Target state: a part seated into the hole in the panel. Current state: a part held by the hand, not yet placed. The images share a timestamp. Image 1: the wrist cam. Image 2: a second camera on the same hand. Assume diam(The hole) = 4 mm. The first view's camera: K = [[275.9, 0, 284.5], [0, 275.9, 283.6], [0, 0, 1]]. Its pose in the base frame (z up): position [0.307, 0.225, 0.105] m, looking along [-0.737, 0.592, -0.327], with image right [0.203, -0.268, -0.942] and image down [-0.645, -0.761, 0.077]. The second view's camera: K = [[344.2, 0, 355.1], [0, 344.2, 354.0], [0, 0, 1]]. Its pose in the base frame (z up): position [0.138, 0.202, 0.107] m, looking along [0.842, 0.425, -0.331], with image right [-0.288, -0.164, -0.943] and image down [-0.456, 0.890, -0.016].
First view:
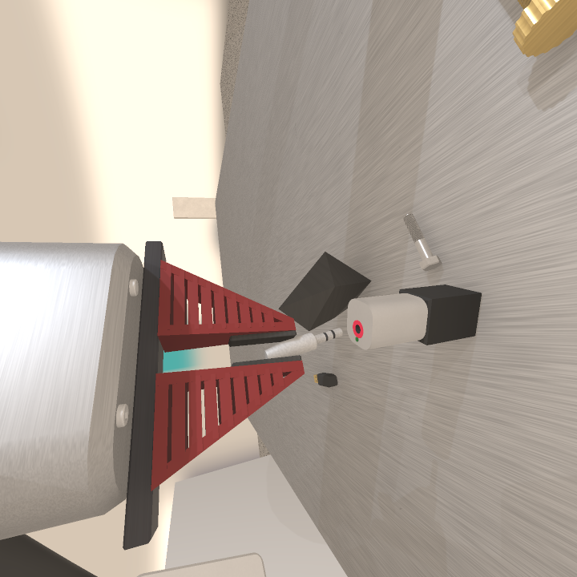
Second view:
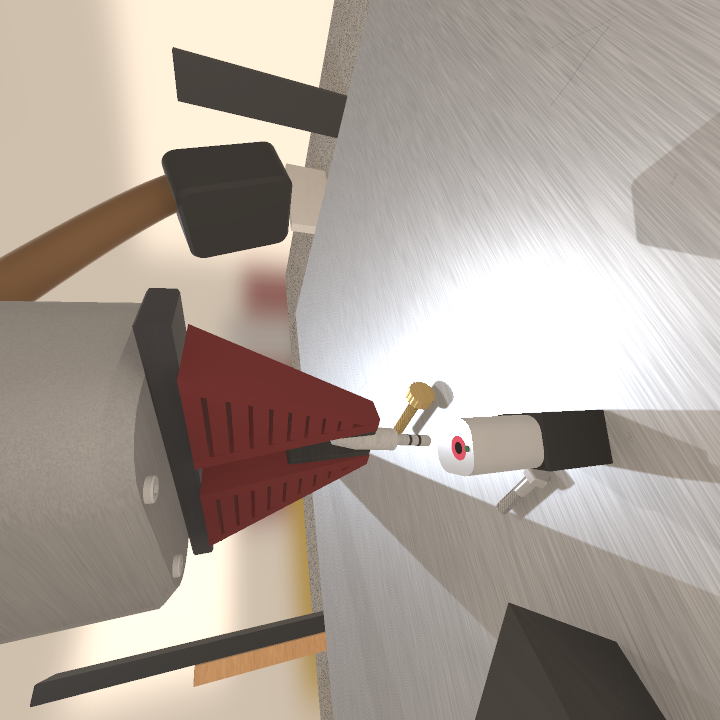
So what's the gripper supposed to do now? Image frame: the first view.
Swing the part's back end 8° up in the image and 3° away from the camera, pivoting on its tip. Shift the part 3 mm away from the camera. Then slide it straight in.
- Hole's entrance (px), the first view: (357, 329)
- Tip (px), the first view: (341, 331)
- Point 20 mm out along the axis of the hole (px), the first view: (316, 335)
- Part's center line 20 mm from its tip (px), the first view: (299, 345)
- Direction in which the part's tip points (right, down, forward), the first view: [0.90, -0.20, 0.39]
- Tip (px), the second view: (428, 440)
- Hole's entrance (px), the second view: (458, 447)
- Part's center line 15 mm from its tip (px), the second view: (389, 439)
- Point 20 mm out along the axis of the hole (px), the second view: (405, 452)
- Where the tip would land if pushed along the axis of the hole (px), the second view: (455, 438)
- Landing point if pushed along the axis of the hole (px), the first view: (362, 328)

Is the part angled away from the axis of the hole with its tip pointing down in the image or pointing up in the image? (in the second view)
Down

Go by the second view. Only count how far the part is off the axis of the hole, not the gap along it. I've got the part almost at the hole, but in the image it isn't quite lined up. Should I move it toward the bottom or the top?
bottom

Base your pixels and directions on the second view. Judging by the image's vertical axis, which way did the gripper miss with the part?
Up

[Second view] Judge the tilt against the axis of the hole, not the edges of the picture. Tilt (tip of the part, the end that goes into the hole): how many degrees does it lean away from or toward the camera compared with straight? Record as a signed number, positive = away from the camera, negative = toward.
7°

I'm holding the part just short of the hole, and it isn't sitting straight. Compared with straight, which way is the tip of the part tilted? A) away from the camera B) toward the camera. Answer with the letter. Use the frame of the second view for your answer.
A
